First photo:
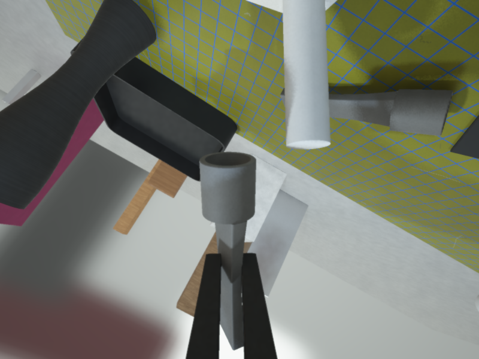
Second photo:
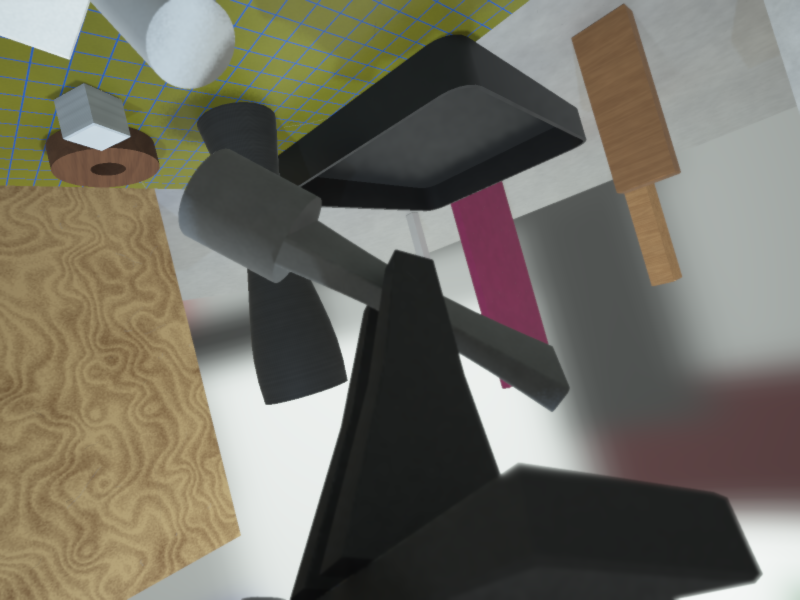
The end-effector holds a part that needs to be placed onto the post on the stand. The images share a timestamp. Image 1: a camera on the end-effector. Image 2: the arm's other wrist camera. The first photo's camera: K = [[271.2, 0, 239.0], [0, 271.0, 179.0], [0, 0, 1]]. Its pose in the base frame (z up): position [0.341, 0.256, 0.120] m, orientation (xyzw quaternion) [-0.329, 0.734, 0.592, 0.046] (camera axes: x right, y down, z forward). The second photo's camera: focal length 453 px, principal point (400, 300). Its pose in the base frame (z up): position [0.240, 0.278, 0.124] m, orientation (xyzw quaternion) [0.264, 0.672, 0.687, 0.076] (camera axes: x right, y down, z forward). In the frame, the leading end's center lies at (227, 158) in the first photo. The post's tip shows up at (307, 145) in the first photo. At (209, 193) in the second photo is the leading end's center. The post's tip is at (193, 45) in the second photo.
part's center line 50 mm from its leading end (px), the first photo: (229, 268)
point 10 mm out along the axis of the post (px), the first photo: (308, 172)
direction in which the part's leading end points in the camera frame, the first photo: [0.00, -0.94, -0.35]
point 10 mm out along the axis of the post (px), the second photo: (225, 77)
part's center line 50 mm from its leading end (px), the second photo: (410, 300)
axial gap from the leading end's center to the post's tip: 4.6 mm
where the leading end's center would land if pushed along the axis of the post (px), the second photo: (198, 180)
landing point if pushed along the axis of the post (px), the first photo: (227, 146)
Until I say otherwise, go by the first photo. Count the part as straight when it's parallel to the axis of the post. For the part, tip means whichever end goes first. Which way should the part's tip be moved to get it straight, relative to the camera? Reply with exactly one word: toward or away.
away
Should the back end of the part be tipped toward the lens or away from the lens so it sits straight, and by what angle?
Toward the lens, 25.3°
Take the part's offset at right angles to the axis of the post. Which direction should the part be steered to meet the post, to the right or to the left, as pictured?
It should be steered to the right.
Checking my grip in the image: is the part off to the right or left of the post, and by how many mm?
Left, 29.7 mm
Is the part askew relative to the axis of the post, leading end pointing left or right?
right
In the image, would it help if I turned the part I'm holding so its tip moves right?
No
